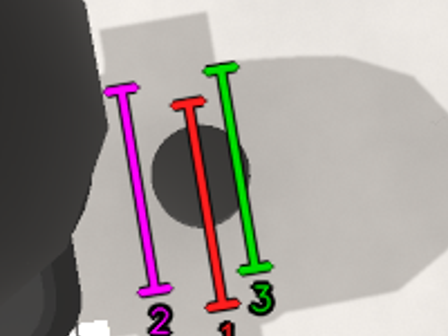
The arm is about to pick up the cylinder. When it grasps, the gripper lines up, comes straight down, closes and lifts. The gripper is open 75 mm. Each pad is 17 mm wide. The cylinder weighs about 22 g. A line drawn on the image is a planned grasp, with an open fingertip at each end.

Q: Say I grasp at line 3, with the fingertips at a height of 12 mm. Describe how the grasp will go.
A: It's held firmly, and lifts cleanly.
